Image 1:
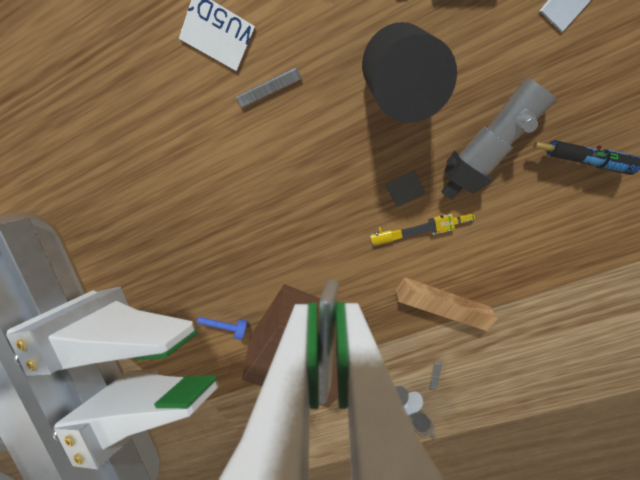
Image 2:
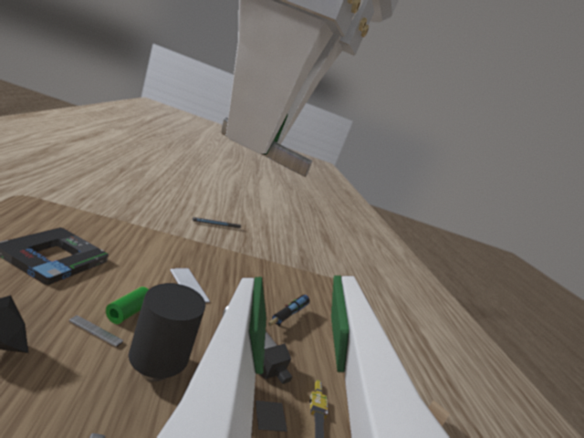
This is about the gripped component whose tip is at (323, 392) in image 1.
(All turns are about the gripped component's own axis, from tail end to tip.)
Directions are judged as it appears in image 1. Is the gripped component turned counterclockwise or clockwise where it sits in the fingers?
clockwise
